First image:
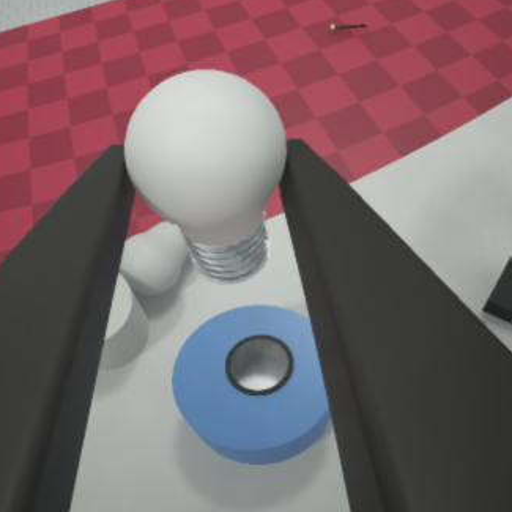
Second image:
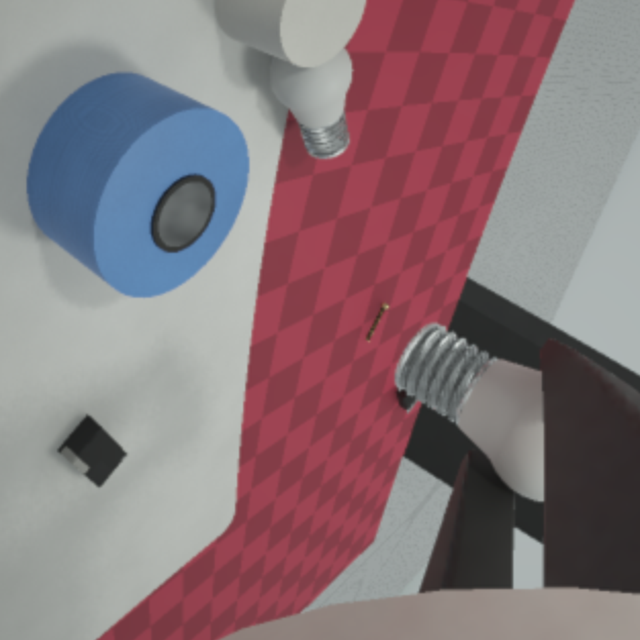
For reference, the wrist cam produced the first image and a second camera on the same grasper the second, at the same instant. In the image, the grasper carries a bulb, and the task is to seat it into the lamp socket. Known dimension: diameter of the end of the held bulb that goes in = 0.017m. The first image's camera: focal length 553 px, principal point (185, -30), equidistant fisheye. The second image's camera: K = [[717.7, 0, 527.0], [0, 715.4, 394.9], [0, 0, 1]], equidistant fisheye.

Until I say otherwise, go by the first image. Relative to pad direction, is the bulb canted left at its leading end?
no
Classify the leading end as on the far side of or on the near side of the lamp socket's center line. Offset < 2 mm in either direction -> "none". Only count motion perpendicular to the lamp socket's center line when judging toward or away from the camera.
none
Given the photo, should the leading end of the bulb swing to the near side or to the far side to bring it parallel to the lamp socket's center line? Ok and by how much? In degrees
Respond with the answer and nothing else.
0°
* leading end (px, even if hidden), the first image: (230, 252)
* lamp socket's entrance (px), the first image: (259, 364)
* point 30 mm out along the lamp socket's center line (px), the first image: (250, 331)
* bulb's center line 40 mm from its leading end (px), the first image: (200, 128)
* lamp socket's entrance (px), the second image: (185, 214)
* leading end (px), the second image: (415, 354)
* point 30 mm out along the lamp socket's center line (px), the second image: (264, 263)
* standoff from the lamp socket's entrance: 75 mm
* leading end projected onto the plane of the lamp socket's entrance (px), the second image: (186, 213)
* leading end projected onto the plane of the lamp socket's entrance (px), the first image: (258, 363)
